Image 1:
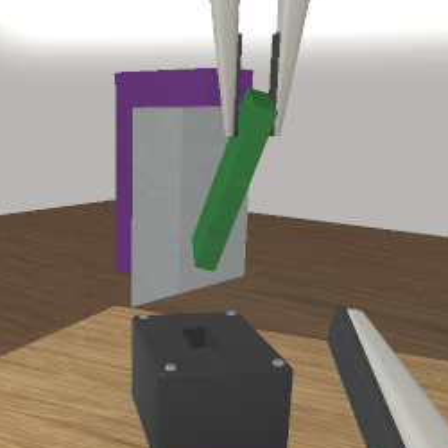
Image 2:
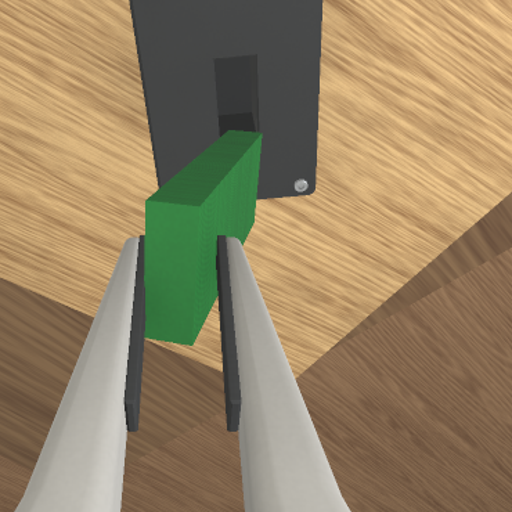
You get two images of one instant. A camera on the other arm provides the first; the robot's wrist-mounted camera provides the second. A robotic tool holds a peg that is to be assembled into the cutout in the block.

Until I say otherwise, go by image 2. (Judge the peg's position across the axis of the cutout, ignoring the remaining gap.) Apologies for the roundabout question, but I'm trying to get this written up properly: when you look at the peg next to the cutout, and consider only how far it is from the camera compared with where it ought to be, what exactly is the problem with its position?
It's too far from the camera
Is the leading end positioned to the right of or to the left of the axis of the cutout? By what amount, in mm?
1.9 mm left
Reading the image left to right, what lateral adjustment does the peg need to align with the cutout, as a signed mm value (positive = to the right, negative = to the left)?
+1.9 mm
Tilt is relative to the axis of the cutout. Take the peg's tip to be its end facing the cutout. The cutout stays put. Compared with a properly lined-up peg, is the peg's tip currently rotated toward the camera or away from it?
The tip is rotated 20° away from the camera.
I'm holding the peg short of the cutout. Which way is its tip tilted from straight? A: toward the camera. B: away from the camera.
B
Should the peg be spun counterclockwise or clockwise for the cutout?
Counterclockwise
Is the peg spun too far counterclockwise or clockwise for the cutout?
Clockwise
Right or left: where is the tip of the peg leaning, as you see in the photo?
right
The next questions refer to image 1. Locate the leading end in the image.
(202, 255)
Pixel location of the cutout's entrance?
(199, 336)
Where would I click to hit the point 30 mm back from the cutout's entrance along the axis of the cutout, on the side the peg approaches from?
(201, 272)
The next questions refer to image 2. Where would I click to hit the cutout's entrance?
(236, 102)
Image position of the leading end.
(242, 177)
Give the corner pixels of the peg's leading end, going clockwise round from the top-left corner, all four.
(229, 129), (262, 132), (254, 222), (223, 218)
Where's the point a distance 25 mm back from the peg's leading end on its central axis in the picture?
(224, 201)
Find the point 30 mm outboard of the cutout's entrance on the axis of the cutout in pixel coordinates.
(244, 148)
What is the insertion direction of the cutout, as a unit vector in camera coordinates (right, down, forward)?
[0.00, -0.63, 0.78]
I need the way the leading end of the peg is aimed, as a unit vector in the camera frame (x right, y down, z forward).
[0.26, -0.35, 0.90]
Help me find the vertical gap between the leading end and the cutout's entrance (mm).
36.7
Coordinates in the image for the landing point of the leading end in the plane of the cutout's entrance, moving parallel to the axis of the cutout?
(233, 117)
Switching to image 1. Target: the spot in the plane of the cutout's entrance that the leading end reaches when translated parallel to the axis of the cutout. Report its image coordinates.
(200, 333)
